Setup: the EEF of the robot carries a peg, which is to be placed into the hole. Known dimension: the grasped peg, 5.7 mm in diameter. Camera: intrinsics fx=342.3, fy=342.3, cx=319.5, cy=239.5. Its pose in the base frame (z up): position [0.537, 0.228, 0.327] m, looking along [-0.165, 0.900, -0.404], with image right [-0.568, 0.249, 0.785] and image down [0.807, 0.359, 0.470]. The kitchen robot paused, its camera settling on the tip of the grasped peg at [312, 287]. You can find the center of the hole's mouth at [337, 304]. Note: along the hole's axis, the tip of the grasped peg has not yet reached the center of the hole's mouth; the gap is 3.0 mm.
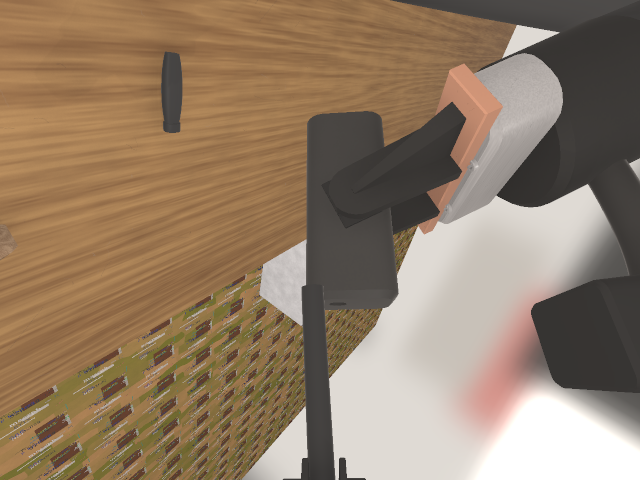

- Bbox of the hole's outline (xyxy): [329, 302, 346, 305]
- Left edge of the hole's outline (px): [329, 304]
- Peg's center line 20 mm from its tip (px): [316, 369]
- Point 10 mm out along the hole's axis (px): [338, 332]
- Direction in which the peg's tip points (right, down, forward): [-0.06, -0.92, 0.39]
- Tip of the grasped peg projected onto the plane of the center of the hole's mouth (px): [312, 275]
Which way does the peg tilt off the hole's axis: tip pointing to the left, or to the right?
Left
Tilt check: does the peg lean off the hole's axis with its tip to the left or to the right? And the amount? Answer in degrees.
2.8° left
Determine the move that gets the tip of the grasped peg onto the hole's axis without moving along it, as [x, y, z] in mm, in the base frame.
[0.7, 38.6, -0.9]
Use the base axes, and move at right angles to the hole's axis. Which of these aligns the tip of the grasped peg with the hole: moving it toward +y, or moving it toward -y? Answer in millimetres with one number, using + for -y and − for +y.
-38.6
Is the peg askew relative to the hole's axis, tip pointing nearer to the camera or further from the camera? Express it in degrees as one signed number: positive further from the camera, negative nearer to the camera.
0.9
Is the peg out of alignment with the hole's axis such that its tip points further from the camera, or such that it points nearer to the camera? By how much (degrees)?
0.9° further
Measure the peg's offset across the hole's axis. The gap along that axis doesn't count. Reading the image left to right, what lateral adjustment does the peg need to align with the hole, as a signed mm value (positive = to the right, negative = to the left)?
+7.6 mm
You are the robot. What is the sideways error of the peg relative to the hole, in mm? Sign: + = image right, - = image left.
-7.6 mm
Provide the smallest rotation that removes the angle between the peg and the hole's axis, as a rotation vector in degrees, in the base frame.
[0, 3, 0]
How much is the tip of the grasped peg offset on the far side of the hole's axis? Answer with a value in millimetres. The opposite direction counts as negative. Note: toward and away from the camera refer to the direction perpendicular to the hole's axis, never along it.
-37.9
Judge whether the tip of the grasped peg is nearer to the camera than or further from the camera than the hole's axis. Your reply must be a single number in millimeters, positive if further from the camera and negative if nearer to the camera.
-37.9
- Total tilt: 2.9°
